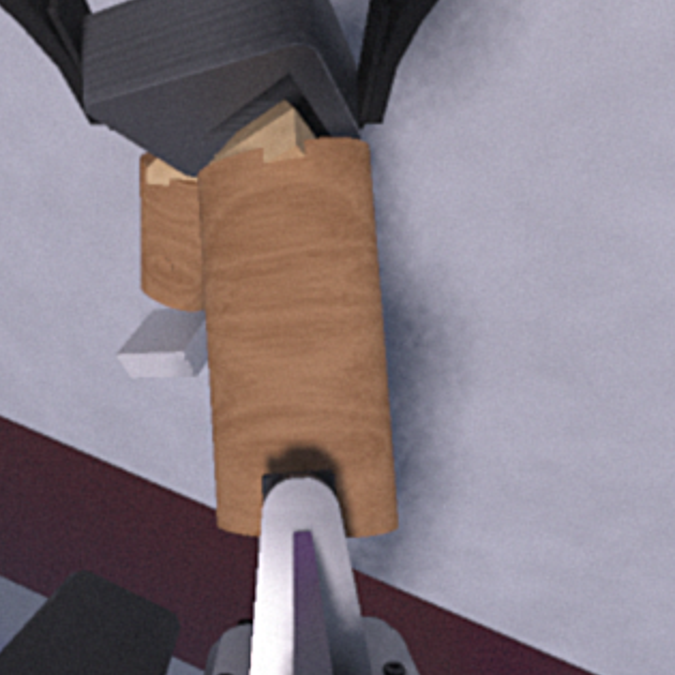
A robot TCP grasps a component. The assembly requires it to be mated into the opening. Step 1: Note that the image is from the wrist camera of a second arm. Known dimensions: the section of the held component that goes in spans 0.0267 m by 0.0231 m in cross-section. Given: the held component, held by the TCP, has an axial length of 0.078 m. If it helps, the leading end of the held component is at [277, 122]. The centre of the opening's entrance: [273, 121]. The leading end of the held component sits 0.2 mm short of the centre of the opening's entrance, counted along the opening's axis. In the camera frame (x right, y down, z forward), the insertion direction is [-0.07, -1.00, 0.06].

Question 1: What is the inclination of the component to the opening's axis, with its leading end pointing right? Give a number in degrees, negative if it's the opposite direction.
0
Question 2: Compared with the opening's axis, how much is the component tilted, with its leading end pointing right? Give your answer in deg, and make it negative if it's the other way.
0
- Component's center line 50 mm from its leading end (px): [294, 376]
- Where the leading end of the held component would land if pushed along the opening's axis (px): [277, 121]
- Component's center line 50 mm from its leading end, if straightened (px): [294, 376]
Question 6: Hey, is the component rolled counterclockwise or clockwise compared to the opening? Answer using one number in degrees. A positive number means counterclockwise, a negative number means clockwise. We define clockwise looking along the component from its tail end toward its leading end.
0
